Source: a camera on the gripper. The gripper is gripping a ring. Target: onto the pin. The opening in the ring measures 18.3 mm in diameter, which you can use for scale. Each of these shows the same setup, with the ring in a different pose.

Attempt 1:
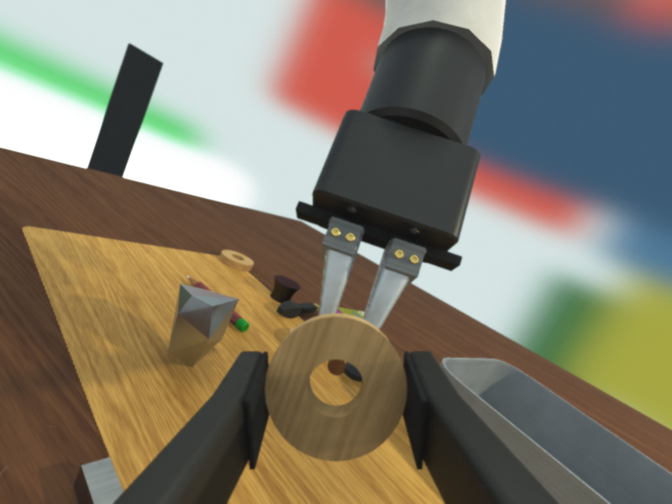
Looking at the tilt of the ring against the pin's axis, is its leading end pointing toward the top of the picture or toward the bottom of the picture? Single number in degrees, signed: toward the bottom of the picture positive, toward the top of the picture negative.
-4
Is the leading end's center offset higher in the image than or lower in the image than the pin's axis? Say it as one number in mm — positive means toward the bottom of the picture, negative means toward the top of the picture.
0
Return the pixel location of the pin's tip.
[336, 366]

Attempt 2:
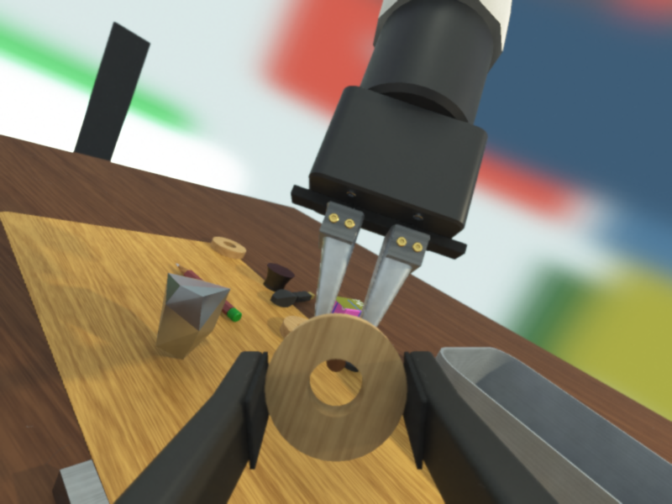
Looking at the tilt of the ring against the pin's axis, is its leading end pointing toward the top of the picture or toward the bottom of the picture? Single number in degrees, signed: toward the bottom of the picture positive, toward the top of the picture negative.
0
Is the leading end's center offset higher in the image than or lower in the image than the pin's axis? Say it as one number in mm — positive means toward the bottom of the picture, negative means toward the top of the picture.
+3
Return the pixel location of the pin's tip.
[336, 362]

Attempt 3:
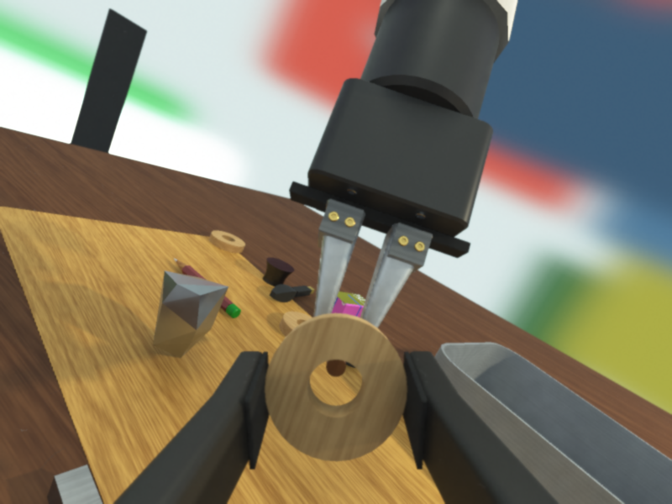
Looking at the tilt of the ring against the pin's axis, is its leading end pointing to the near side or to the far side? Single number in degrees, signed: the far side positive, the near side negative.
0
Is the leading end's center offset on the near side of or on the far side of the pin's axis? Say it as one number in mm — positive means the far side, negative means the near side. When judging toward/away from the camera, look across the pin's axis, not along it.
+2
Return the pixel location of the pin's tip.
[336, 366]

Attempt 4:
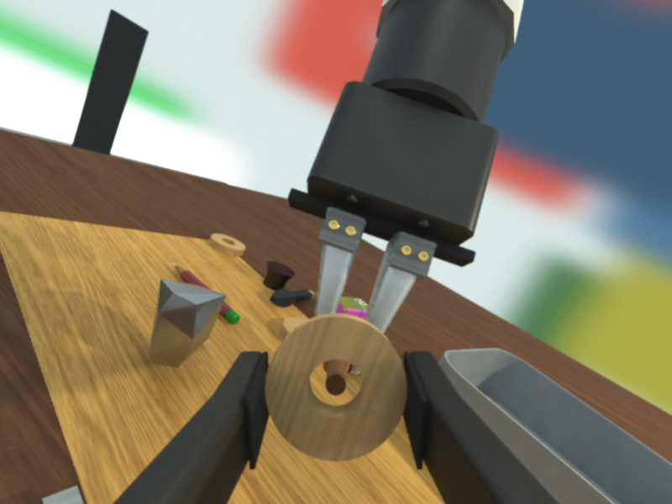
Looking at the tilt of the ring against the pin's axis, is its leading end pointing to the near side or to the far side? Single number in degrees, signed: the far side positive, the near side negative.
0
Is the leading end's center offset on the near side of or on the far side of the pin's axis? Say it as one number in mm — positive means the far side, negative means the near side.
-3
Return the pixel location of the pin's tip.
[335, 384]

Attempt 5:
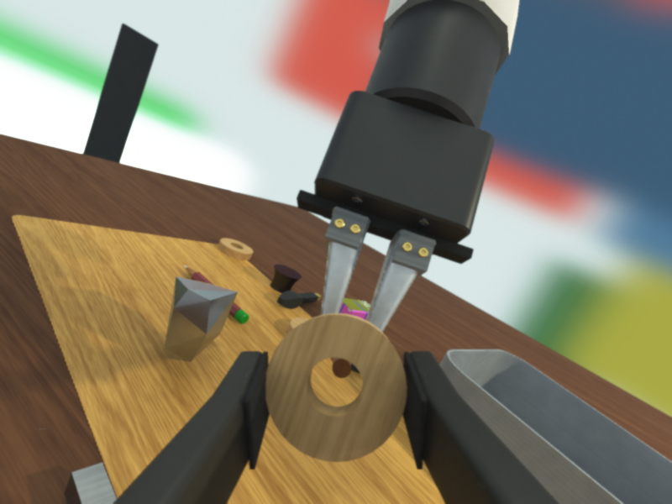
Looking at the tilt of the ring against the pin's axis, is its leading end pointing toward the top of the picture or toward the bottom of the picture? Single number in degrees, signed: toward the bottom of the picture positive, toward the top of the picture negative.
+3
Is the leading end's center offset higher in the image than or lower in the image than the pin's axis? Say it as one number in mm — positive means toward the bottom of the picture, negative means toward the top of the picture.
+1
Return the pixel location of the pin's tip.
[341, 368]

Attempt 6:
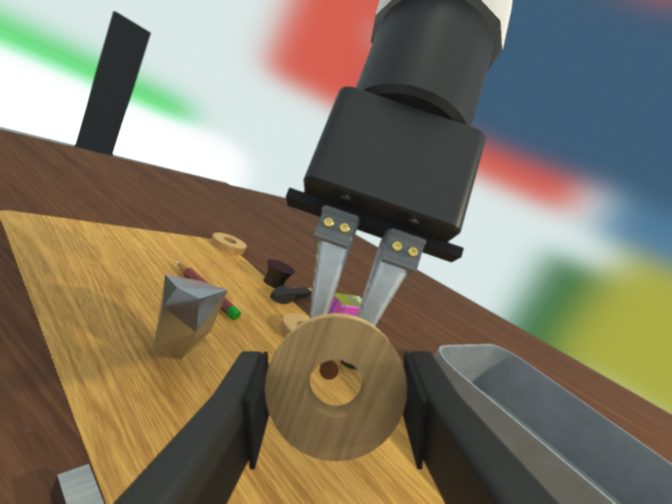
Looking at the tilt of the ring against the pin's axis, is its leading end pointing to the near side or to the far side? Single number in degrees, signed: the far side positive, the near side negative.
0
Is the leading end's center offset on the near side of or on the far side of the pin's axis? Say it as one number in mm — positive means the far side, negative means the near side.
0
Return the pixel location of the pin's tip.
[328, 370]

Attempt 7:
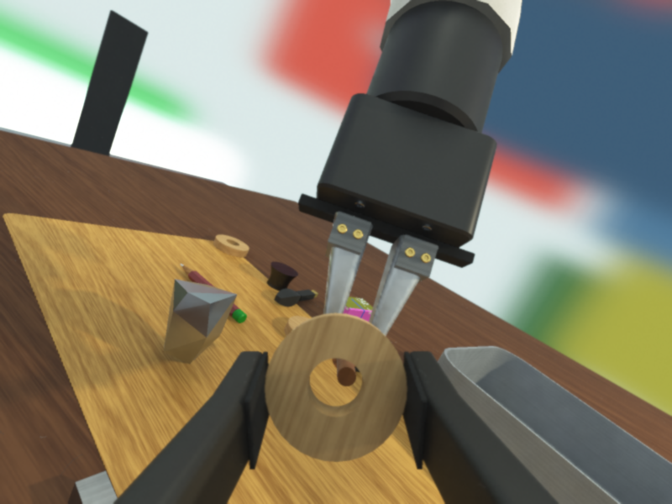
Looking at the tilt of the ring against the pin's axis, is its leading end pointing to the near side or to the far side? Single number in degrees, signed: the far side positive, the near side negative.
+2
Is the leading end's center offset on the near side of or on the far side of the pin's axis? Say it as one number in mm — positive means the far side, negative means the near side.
-3
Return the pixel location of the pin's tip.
[346, 376]
